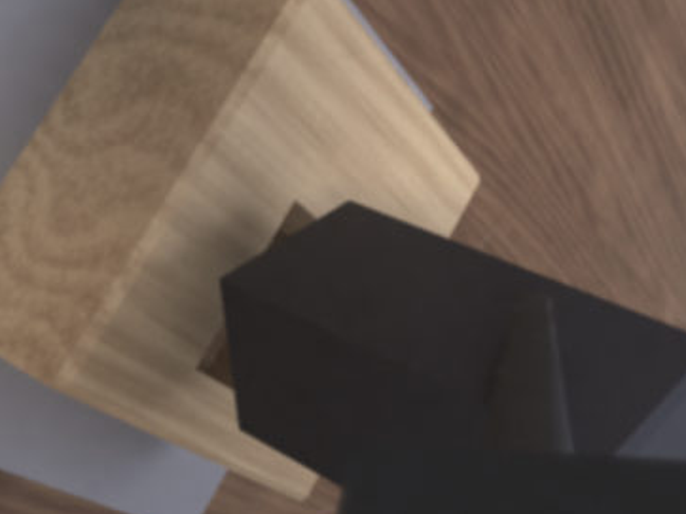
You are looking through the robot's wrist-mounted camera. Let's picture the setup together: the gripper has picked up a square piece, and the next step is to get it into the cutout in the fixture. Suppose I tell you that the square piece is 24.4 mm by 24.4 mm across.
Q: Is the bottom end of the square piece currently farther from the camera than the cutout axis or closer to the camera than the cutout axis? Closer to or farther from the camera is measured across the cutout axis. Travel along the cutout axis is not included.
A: closer

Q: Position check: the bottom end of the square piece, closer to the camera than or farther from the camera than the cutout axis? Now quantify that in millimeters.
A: closer, 14.4 mm

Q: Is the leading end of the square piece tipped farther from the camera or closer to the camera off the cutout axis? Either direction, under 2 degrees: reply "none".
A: none
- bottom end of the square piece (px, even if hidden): [288, 310]
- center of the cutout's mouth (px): [294, 317]
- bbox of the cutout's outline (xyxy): [195, 199, 378, 425]
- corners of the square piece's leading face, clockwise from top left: [220, 279], [337, 208], [345, 336], [237, 414]
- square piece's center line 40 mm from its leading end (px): [534, 427]
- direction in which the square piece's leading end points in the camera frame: [-0.80, -0.31, 0.52]
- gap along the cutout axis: 9.3 mm
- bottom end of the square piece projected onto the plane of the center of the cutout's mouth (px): [240, 287]
